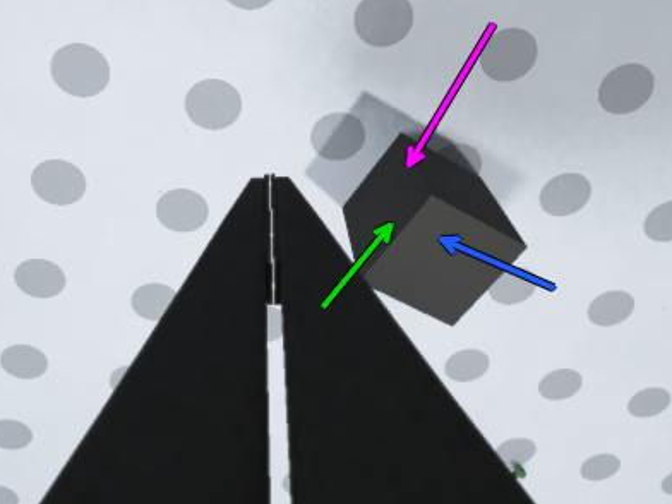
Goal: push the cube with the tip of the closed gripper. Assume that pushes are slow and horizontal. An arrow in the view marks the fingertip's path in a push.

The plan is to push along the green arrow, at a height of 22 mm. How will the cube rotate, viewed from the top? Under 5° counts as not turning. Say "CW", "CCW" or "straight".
CW
